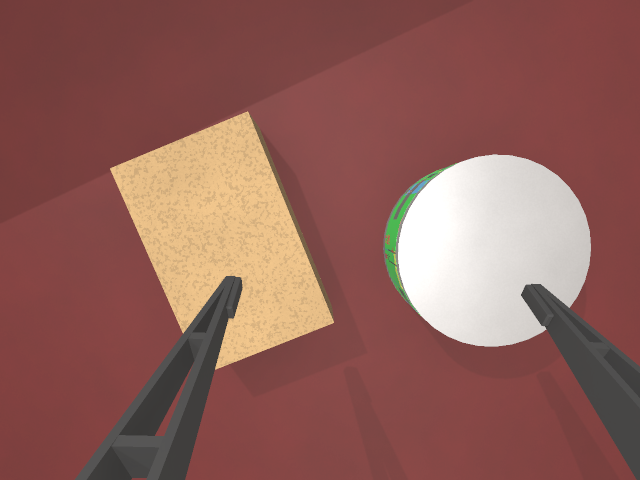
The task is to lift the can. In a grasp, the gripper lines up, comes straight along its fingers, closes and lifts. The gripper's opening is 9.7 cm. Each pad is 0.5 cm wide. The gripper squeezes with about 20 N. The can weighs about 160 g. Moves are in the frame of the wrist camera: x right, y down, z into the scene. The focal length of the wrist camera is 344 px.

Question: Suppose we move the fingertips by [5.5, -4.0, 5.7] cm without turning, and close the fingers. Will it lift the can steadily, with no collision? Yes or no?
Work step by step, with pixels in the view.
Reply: Open fingertips: [375, 190] and [565, 195]
Their height above the table: 0.8 cm
Way in: clear.
The fingers overlap it by 3.2 cm from their tips.
Width at the pads: 7.9 cm
Once gripped, the pads press on it about 10° from head-on.
Weight: about 160 g
Center of mass: [476, 248]
The pads can hold that.
Answer: Yes
